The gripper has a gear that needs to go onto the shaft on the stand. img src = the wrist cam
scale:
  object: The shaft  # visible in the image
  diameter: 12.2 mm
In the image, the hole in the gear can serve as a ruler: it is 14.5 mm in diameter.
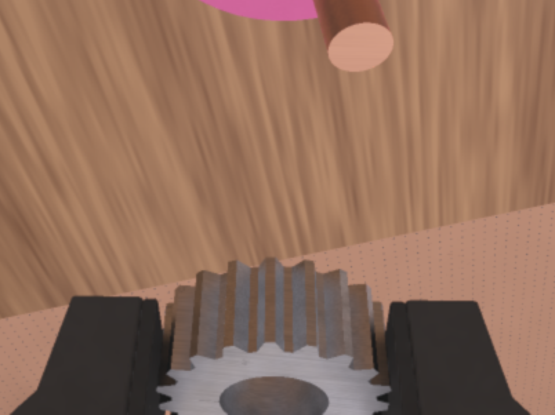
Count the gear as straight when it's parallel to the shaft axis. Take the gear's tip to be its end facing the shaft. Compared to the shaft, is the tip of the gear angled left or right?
Right.

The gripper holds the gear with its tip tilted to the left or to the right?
The tip is tilted to the right.

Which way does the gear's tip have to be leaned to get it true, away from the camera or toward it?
Toward

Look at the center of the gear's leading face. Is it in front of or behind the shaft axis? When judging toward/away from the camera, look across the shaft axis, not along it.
Behind

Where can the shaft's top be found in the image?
(360, 47)

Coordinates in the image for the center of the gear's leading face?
(274, 319)

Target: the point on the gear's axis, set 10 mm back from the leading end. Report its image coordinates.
(274, 389)

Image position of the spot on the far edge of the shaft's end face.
(364, 70)

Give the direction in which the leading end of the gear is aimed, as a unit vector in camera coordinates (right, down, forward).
[0.02, -0.64, 0.77]

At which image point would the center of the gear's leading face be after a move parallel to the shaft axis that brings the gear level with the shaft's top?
(236, 82)

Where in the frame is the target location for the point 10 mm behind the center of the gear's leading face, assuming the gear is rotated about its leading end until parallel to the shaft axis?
(285, 388)
